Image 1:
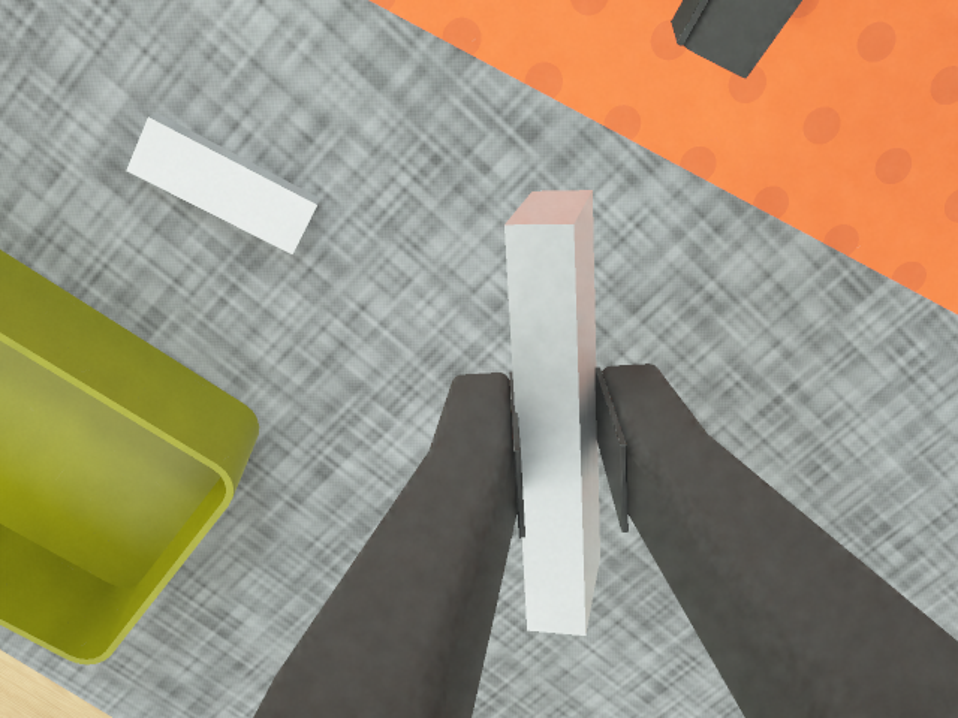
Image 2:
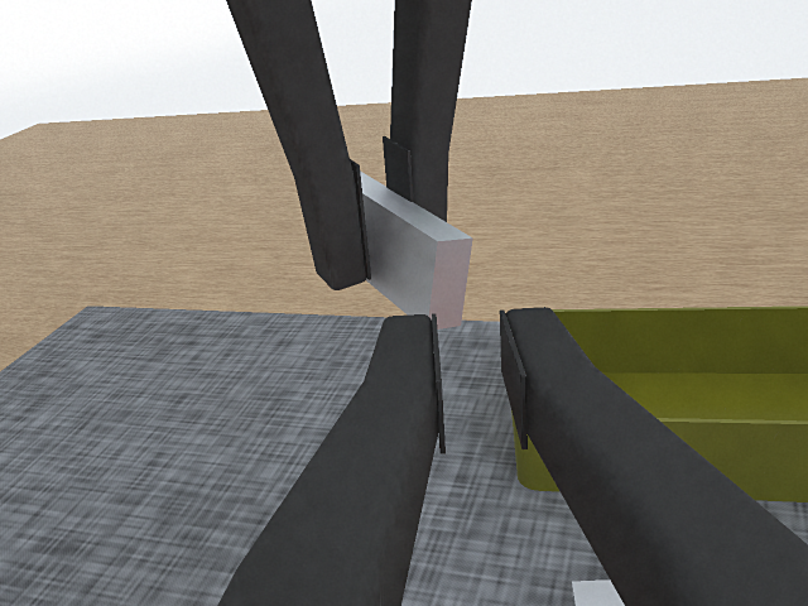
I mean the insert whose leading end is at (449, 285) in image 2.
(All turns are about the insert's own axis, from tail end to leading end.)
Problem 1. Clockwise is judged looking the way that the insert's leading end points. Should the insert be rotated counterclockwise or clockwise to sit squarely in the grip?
Clockwise
